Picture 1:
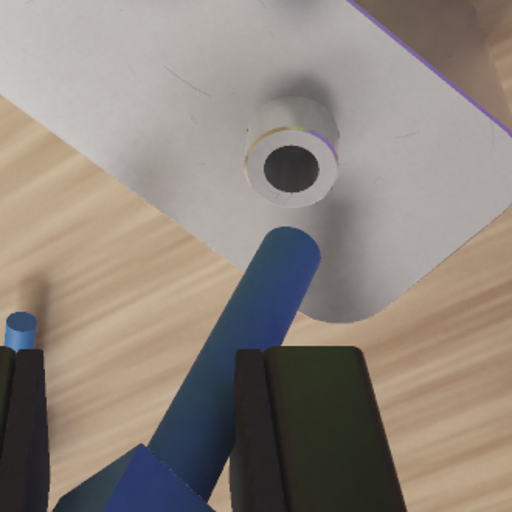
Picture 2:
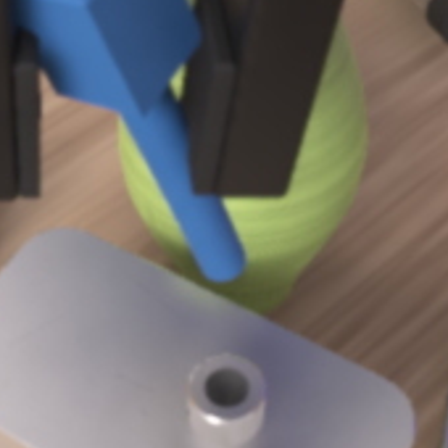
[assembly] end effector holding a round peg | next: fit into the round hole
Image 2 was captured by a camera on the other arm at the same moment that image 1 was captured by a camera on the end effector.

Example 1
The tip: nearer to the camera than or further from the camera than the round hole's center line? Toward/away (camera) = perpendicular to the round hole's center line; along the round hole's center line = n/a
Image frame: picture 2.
further
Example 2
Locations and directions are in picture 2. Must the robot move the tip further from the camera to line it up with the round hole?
no
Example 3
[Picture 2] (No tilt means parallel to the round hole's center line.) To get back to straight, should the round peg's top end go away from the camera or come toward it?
Away
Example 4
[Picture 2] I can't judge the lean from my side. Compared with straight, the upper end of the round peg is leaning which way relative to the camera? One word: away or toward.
toward
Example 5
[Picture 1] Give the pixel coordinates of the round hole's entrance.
(291, 169)
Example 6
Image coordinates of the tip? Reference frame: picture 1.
(291, 252)
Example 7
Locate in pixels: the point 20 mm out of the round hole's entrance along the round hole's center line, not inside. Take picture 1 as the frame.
(287, 255)
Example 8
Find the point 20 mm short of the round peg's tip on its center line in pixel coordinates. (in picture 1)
(231, 368)
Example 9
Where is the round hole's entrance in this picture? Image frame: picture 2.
(226, 387)
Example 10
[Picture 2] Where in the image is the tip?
(223, 260)
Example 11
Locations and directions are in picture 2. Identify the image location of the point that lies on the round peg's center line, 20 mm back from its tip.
(182, 174)
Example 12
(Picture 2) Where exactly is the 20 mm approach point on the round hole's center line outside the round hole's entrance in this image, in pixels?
(227, 322)
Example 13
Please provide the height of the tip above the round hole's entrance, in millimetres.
27.3
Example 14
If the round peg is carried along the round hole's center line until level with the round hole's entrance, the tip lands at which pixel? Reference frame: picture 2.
(223, 357)
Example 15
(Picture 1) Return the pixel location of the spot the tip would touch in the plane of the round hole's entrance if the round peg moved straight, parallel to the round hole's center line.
(295, 132)
